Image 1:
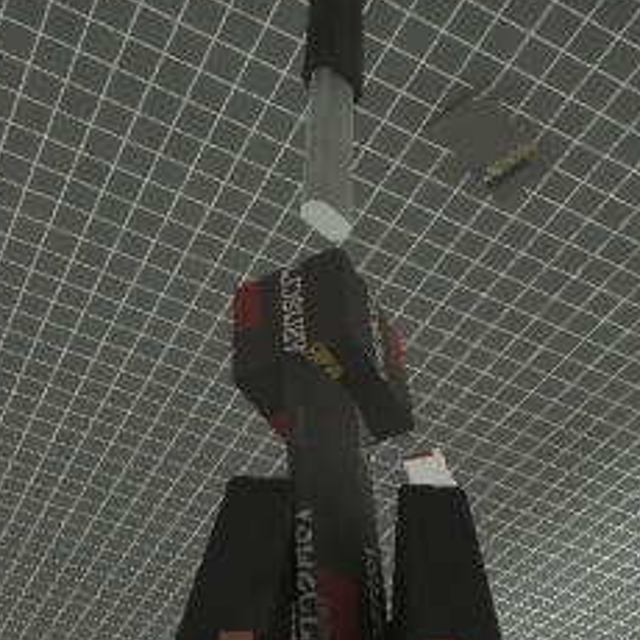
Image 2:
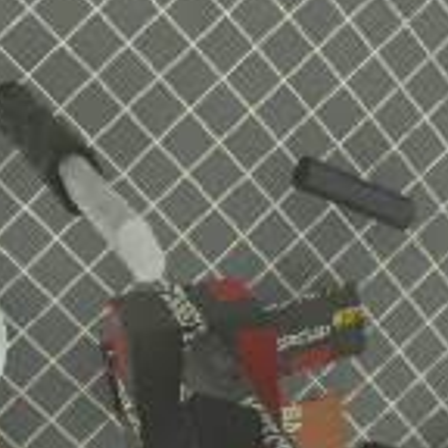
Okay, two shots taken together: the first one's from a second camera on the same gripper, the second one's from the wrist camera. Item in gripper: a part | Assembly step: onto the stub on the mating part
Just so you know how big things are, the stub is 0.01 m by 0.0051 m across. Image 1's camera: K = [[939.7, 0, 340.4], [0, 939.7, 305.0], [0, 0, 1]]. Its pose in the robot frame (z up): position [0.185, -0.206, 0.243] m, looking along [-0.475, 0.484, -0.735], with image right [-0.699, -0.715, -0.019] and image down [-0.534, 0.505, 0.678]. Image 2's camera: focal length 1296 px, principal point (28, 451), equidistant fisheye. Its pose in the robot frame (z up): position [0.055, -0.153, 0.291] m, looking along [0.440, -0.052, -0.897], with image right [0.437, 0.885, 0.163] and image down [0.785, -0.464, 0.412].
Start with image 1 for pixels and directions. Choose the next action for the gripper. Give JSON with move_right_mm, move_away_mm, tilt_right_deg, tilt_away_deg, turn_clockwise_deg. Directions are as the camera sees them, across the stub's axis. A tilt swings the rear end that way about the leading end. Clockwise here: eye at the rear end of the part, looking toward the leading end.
{"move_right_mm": 0.2, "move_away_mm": 6.7, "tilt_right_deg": -5, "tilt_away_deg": -1, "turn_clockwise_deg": -19}
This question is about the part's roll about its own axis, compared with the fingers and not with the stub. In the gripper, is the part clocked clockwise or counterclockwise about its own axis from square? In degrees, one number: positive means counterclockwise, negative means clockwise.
26.8
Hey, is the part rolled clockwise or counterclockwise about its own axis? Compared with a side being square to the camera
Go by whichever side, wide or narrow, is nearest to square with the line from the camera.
counterclockwise
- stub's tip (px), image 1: (325, 220)
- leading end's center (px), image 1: (319, 316)
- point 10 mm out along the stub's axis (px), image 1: (323, 259)
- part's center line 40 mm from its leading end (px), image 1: (340, 575)
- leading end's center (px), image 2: (183, 368)
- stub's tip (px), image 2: (141, 250)
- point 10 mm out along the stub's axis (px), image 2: (159, 270)
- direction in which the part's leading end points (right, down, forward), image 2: [-0.08, -0.37, 0.92]
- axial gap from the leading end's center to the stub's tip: 30.5 mm
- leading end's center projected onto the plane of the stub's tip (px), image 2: (125, 293)
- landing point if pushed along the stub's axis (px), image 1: (326, 187)
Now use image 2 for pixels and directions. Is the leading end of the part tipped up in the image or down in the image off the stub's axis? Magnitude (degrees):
down, 2.6°
